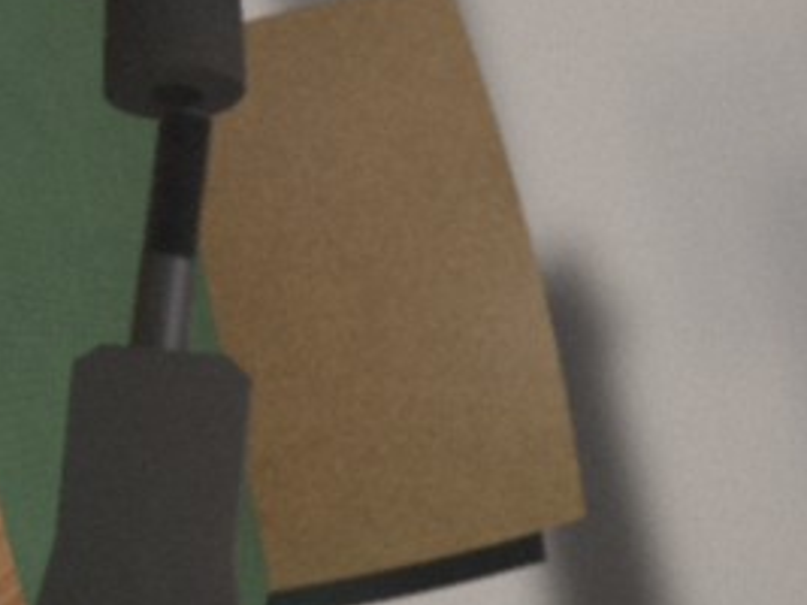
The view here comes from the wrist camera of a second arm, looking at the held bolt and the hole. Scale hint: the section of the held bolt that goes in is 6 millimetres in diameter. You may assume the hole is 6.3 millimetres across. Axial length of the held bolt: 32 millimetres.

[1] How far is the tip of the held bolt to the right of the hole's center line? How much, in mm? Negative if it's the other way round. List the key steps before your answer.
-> Tip at [186, 118], hole at [174, 95]
Gap along the axis ≈ 2.0 mm
Pushed straight in, it lands at [186, 100]
Its miss has a component of 11.6 px to the right
Scale that way ≈ 9.4 px/mm
Offset = 11.6 / 9.4 = 1.2 mm
Answer: 1.2
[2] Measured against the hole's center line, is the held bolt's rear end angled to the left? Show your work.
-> Tip at [186, 118]
20 mm back along its center line: [162, 304]
If it were straight, that would be at [189, 306]
The difference has a component of 26.7 px to the left
At about 10.0 px/mm, that's 26.7 / 10.0 = 2.7 mm
Its rear end leans asin(2.7 / 20) = 8° that way, so its tip points to the right
Answer: Yes
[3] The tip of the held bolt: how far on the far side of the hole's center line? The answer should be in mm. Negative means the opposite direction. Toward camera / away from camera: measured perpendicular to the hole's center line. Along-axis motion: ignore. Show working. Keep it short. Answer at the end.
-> Tip at [186, 118], hole at [174, 95]
Gap along the axis ≈ 2.0 mm
Pushed straight in, it lands at [186, 100]
Its miss has a component of 4.9 px further from the camera
Scale that way ≈ 3.68 px/mm
Offset = 4.9 / 3.68 = 1.3 mm
Answer: 1.3
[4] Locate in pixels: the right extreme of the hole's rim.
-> [204, 95]
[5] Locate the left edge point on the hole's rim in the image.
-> [144, 96]
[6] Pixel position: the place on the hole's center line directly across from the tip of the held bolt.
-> [174, 113]
